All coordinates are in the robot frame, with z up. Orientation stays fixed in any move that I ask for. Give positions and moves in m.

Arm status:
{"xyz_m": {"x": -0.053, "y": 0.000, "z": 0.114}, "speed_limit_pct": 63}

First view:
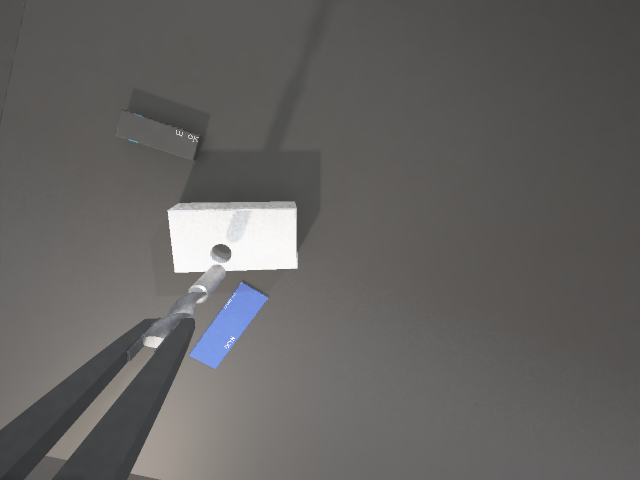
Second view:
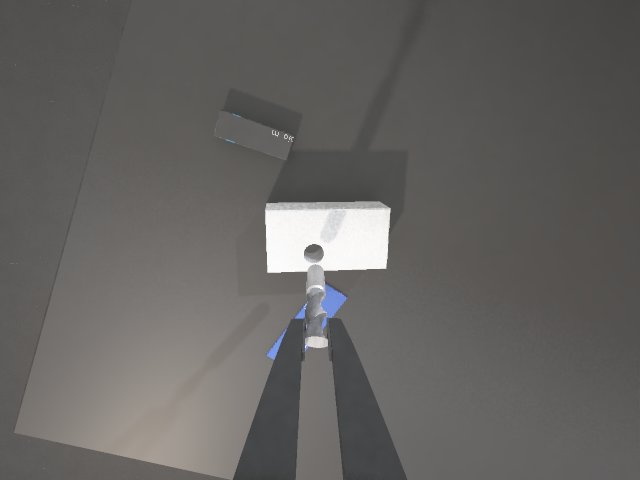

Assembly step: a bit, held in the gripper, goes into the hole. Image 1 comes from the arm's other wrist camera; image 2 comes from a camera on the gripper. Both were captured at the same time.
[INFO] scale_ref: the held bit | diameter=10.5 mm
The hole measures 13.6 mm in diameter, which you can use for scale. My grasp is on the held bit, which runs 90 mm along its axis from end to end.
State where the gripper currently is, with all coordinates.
{"x": -0.053, "y": 0.000, "z": 0.114}
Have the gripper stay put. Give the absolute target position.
{"x": -0.053, "y": 0.000, "z": 0.114}
